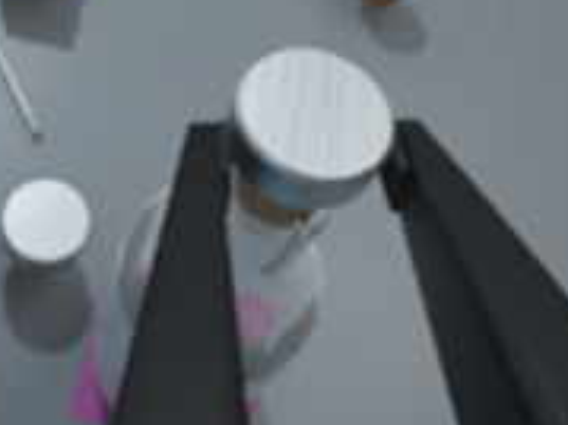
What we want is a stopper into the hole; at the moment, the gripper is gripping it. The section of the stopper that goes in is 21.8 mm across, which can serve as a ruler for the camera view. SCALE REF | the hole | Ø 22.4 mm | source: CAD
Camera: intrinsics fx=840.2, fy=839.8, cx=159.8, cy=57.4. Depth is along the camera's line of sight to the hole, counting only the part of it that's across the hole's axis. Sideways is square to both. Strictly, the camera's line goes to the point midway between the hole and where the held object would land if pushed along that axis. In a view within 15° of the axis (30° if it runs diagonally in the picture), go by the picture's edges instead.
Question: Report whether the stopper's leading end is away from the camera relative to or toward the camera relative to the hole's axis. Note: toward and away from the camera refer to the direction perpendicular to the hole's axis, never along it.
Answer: toward

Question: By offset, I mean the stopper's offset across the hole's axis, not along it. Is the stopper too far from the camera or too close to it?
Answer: Too close to the camera, by 4.4 mm.

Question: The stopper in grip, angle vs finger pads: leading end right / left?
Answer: left

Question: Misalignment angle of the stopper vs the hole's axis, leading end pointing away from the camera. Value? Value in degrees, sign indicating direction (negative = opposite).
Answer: -2

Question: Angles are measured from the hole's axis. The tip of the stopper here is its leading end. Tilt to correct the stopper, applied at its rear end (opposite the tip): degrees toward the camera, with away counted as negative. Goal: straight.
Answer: 2°

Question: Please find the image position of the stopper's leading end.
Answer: [274, 189]

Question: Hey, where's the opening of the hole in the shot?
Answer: [274, 182]

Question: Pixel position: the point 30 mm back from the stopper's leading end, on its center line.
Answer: [315, 111]

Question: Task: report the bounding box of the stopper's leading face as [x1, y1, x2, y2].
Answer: [235, 154, 313, 225]

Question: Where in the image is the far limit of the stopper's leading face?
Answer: [291, 160]

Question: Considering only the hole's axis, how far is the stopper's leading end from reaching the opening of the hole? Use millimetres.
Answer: 4.8 mm

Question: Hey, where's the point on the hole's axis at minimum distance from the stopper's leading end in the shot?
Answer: [280, 172]

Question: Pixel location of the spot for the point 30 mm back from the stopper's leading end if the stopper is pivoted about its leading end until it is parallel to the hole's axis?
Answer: [316, 118]

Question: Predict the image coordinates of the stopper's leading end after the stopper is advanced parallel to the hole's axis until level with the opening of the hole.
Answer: [268, 199]
